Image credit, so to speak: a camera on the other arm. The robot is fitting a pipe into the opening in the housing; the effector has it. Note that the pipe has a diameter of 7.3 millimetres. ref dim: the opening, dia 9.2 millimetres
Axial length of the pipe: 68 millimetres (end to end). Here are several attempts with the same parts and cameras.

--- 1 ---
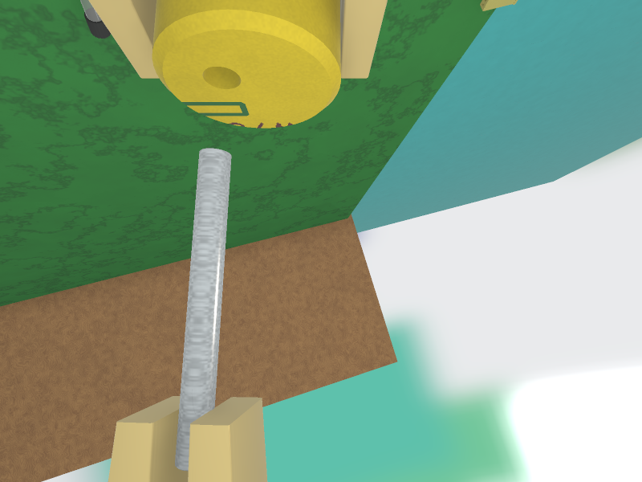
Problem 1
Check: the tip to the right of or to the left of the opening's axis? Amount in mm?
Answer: Left, 0.6 mm
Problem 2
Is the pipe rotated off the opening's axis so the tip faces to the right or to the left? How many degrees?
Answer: Right, 1°
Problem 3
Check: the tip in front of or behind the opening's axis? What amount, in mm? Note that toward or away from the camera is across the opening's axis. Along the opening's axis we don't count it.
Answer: In front, 1.3 mm
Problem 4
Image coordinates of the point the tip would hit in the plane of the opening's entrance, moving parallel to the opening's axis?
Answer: (219, 74)

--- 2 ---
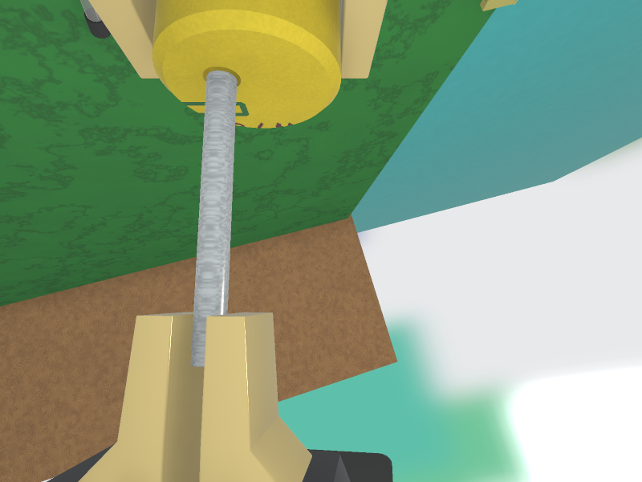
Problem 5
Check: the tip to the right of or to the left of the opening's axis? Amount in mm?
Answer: 0.0 mm
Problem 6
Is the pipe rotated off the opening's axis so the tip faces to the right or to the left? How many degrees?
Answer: 0°
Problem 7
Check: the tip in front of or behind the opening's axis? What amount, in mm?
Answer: 0.0 mm
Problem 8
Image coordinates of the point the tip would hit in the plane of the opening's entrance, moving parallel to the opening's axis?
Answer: (222, 78)

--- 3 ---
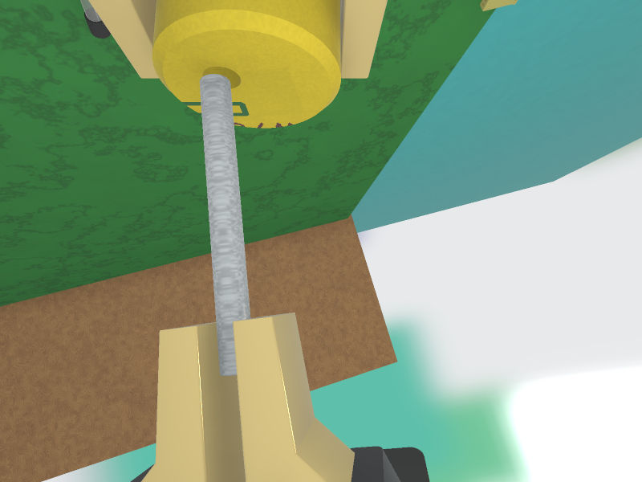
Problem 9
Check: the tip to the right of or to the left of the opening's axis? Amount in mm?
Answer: Left, 1.6 mm
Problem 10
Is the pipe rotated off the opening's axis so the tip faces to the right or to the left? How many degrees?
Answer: Left, 6°
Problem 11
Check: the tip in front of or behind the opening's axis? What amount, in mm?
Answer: In front, 0.7 mm
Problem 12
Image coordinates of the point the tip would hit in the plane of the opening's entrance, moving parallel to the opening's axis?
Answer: (215, 75)

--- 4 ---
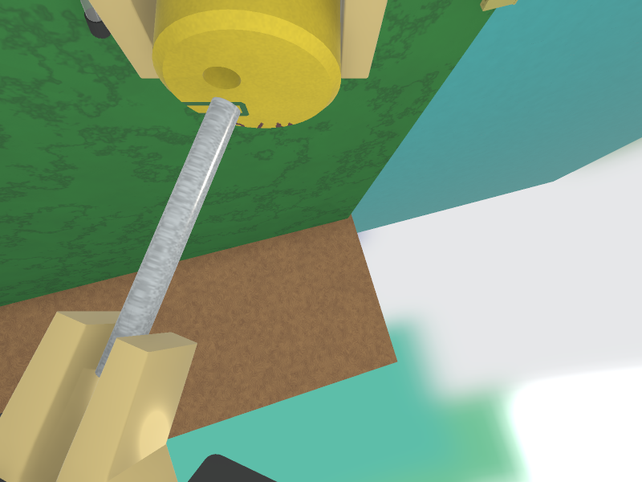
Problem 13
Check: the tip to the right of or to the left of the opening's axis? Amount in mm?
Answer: Right, 1.3 mm
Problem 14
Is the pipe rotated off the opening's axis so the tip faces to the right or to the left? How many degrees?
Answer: Right, 19°
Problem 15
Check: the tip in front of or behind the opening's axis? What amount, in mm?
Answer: Behind, 0.4 mm
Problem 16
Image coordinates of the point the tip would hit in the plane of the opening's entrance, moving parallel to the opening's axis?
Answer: (227, 80)

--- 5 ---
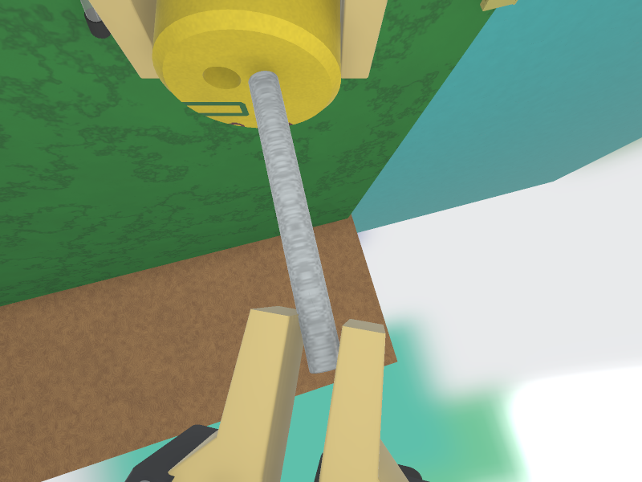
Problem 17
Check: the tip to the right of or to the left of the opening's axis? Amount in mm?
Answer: Right, 9.9 mm
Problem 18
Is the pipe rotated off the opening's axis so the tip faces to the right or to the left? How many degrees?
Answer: Left, 12°
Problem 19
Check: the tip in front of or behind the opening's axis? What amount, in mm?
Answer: In front, 4.5 mm
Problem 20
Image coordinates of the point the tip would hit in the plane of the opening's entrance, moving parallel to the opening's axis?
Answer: (263, 73)

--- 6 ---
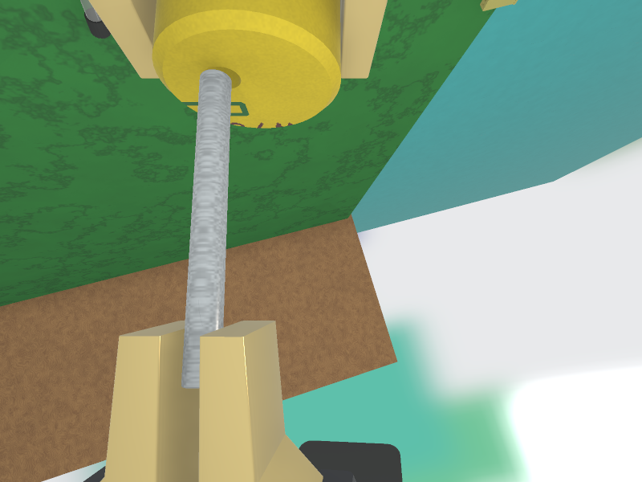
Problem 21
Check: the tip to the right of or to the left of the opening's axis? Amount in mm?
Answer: Left, 1.4 mm
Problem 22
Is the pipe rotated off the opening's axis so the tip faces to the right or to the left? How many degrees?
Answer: 0°
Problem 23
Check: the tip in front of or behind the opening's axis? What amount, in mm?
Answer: In front, 3.2 mm
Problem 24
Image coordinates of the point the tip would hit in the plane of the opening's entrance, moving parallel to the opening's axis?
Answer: (216, 69)

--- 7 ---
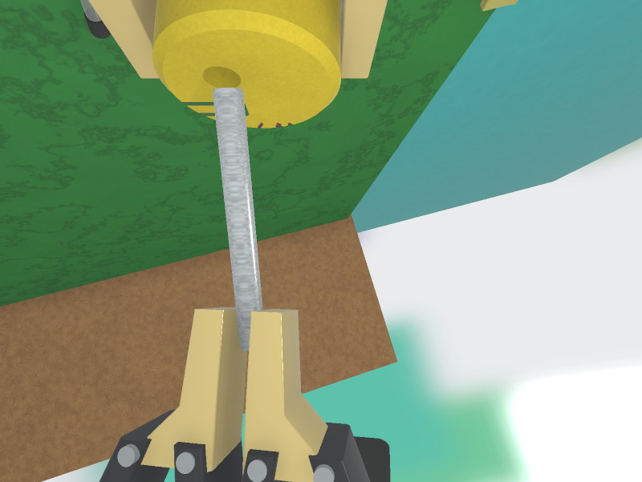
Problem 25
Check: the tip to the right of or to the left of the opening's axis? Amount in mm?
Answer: Right, 1.5 mm
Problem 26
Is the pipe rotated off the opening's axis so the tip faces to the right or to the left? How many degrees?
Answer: Left, 9°
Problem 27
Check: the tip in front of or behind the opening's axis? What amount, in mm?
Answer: In front, 1.7 mm
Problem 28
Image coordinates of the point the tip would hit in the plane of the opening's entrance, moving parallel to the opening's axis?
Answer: (228, 75)

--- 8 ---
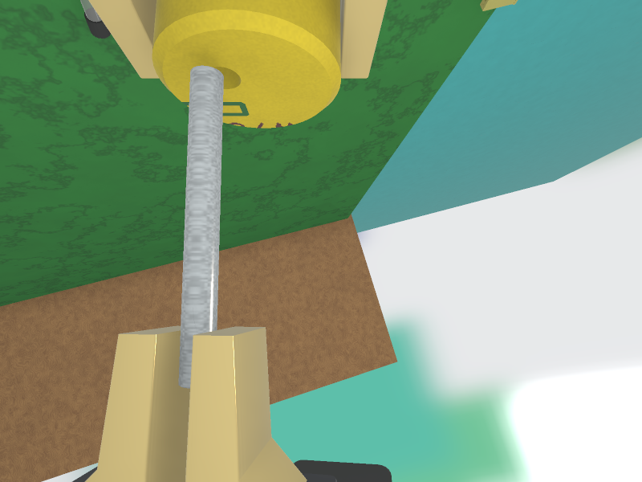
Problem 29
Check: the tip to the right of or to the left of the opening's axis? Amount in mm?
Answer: Left, 3.4 mm
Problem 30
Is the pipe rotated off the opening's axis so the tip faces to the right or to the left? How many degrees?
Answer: Left, 1°
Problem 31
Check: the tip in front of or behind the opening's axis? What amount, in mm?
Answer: In front, 5.9 mm
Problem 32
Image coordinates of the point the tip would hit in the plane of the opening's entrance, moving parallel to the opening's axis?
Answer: (208, 60)
